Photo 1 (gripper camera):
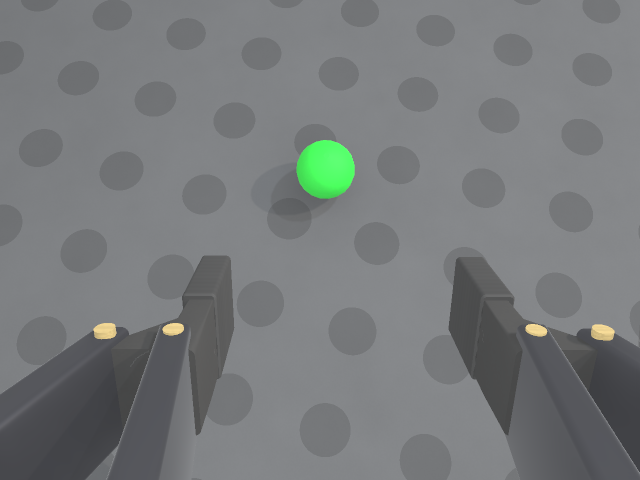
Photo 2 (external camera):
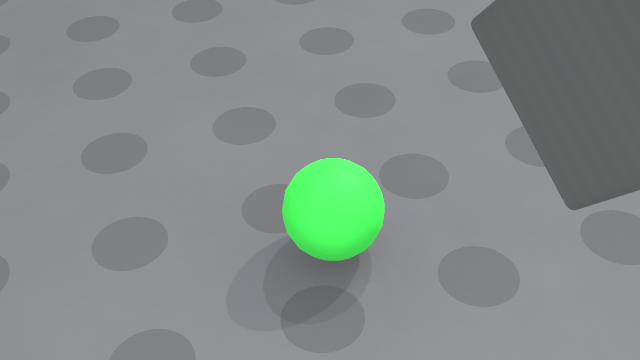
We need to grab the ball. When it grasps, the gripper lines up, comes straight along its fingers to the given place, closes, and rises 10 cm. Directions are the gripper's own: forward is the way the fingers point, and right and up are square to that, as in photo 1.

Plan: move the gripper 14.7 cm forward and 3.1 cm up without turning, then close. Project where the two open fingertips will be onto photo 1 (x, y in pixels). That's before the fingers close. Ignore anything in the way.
(267, 125) and (391, 126)

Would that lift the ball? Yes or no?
No

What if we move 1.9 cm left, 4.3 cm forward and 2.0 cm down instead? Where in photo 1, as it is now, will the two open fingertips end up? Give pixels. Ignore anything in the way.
(201, 291) and (372, 292)

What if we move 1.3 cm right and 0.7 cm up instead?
(275, 272) and (496, 273)
